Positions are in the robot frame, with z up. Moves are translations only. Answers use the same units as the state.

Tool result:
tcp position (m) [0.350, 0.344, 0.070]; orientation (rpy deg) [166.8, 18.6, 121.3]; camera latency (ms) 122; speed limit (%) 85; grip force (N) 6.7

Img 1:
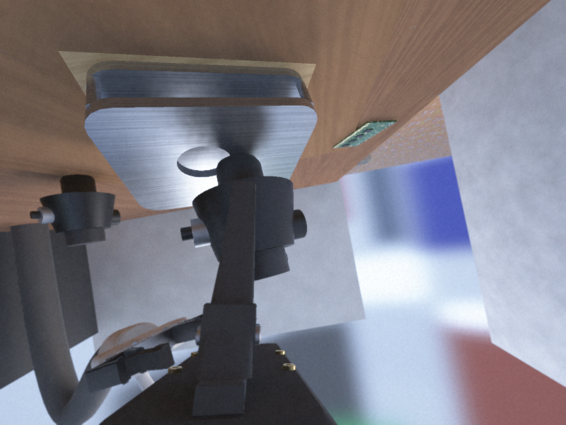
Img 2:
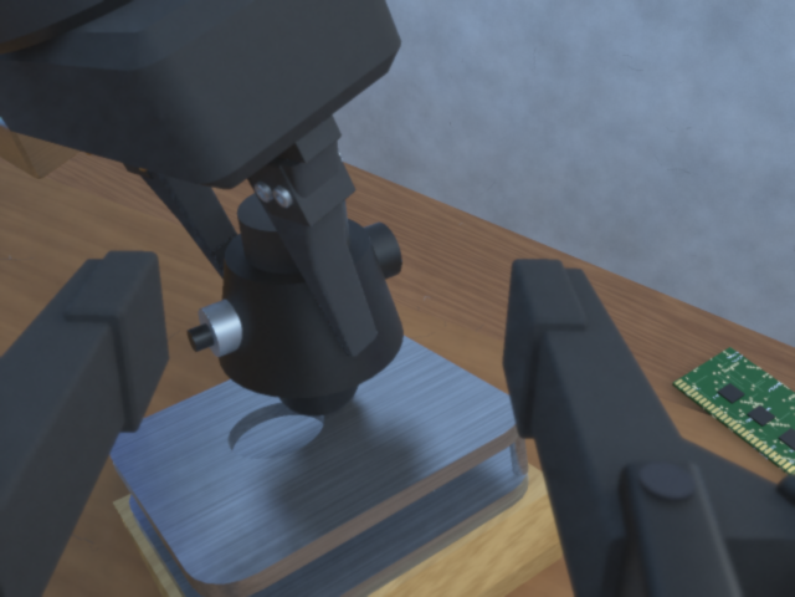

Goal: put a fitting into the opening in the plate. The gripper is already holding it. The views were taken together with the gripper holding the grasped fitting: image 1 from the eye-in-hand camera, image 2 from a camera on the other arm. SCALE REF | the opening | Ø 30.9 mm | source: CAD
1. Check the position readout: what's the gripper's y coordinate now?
0.344 m
